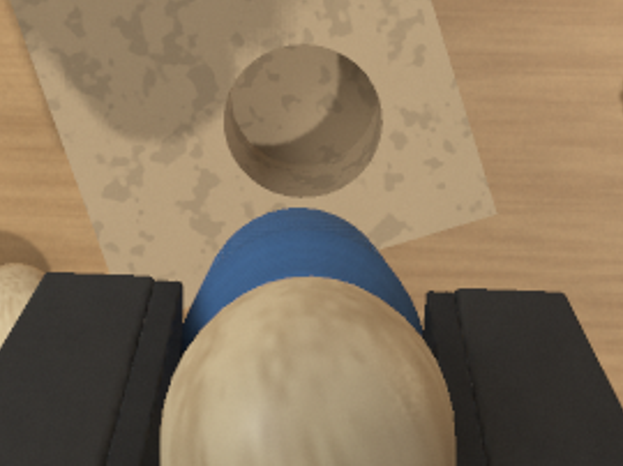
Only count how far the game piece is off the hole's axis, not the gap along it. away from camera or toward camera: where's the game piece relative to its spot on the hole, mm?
away from camera, 4.8 mm

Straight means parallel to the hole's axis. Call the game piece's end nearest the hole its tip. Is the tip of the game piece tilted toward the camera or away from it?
away
